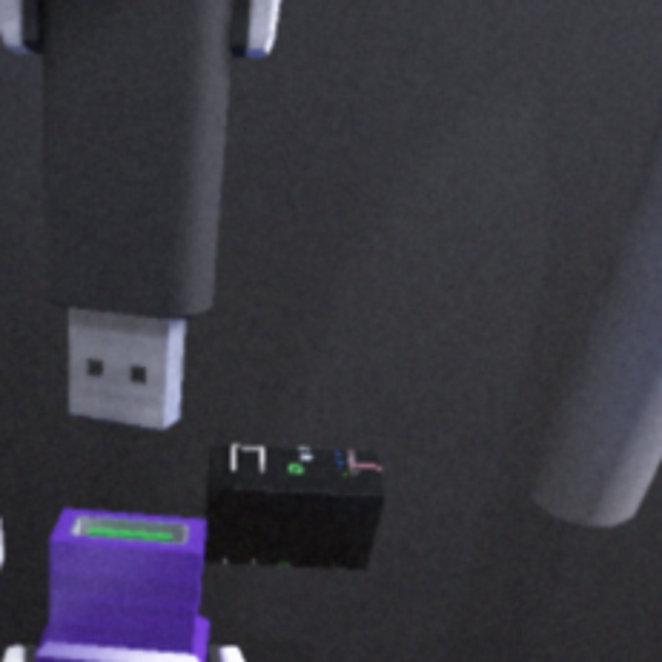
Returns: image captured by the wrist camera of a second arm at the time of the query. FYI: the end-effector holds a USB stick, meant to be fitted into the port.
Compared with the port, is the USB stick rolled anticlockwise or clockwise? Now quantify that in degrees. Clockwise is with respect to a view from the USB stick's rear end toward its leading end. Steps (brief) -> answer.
Across its leading end, its midline runs from (77, 409) to (171, 425)
Matched to the port, that would run from (71, 414) to (175, 420)
So it's rolled about 19° clockwise
Final answer: clockwise, 19 degrees

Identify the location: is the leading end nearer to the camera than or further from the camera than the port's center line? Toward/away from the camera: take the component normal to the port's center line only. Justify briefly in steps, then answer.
Leading end at (123, 417), port at (129, 529)
Gap along the axis ≈ 11.2 mm
Pushed straight in, it lands at (120, 509)
Its miss has a component of 19.6 px further from the camera
Scale that way ≈ 3.29 px/mm
Offset = 19.6 / 3.29 = 6.0 mm
Final answer: further

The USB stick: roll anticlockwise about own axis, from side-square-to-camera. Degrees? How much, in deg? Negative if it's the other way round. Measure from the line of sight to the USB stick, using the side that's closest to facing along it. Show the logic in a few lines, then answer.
Across its leading end, its midline runs from (77, 409) to (171, 425)
Square to the camera, that would run from (71, 415) to (176, 418)
So it's rolled about 25° clockwise
Final answer: -25

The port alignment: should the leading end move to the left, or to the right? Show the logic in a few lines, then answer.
Leading end at (123, 417), port at (129, 529)
Gap along the axis ≈ 11.2 mm
Pushed straight in, it lands at (120, 509)
Its miss has a component of 10.7 px to the left
Scale that way ≈ 8.48 px/mm
Offset = 10.7 / 8.48 = 1.3 mm
Final answer: right

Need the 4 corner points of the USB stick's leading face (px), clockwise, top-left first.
(68, 414), (86, 404), (179, 420), (163, 430)

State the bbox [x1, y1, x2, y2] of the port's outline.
[72, 517, 186, 543]

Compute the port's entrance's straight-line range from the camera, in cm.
11.4 cm

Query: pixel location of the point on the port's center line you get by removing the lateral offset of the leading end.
(134, 434)
